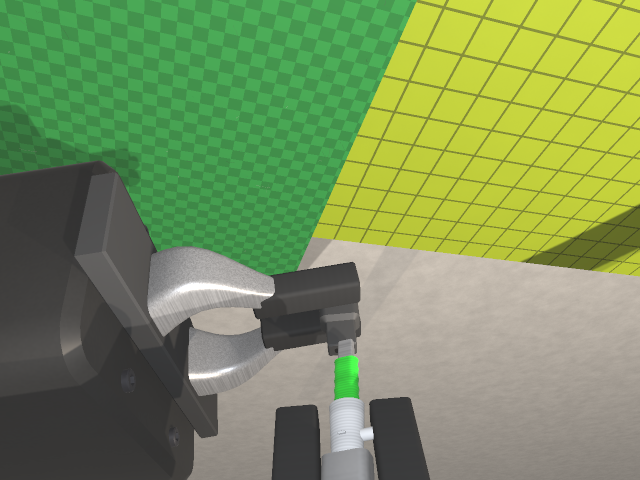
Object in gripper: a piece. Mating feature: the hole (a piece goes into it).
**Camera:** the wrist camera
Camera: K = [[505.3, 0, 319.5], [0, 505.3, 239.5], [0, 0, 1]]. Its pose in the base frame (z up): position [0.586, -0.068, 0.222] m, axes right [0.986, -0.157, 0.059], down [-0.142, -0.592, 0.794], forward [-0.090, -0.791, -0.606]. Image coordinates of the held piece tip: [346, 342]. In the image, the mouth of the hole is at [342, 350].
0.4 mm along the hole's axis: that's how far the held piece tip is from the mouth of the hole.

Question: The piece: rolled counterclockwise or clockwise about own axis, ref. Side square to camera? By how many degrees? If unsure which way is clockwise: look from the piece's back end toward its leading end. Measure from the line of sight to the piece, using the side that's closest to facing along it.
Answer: Unclear from this view: somewhere between 6 degrees clockwise and 25 degrees counterclockwise. A closer look or another angle would help.
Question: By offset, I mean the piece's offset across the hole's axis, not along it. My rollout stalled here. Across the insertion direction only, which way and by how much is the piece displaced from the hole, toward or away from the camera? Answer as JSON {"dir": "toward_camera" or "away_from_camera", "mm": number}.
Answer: {"dir": "toward_camera", "mm": 4}
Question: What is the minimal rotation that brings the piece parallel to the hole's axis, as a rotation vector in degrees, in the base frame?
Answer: [11, 3, 0]
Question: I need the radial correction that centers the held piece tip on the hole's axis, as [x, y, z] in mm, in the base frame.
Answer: [-1.4, -4.3, 0.3]
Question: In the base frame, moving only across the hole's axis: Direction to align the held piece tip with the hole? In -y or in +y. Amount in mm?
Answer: 4 mm -y
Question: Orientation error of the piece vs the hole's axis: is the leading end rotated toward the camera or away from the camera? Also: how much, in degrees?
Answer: 11 degrees away
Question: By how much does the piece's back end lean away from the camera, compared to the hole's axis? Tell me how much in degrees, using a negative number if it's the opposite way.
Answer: -11
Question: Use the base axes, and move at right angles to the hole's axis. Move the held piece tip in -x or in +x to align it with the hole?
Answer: -x
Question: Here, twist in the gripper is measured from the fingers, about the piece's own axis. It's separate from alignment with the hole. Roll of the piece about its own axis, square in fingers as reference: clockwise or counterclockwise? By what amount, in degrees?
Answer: Unclear from this view: somewhere between 12 degrees counterclockwise and 44 degrees counterclockwise. I'd look again from closer, or from another side.
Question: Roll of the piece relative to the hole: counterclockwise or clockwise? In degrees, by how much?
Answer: Hard to tell from this view: probably between 1 degree counterclockwise and 33 degrees counterclockwise. I'd look again from closer, or from another side.
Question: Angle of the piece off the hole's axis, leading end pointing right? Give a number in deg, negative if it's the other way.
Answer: 4
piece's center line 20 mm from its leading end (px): [346, 414]
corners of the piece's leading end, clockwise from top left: [337, 341], [351, 338], [354, 343], [340, 346]
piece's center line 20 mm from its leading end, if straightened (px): [354, 422]
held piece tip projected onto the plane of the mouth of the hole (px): [346, 341]
